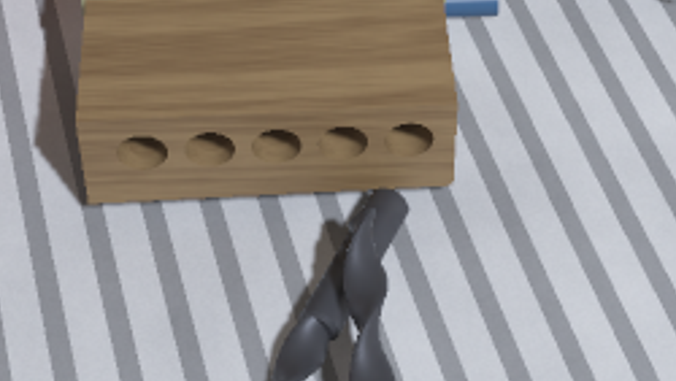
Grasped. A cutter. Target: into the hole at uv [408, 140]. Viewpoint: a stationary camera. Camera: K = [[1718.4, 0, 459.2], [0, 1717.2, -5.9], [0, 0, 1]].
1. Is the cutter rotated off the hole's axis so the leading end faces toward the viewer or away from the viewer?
toward
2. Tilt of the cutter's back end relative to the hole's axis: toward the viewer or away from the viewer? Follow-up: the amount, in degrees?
away, 5.2°
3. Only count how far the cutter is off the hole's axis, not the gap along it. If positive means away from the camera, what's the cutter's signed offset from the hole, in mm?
+4.5 mm
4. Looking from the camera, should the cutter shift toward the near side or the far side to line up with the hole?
Near side
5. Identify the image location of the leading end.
(361, 219)
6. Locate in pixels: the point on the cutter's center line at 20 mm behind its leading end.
(367, 298)
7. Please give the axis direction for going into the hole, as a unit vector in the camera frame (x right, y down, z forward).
[-0.10, -0.68, 0.73]
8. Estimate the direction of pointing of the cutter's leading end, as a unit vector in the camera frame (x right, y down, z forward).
[-0.09, -0.74, 0.67]
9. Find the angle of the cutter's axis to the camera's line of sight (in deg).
55.3°
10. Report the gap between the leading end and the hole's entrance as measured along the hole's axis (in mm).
17.5 mm
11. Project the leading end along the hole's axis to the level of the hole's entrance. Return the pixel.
(357, 158)
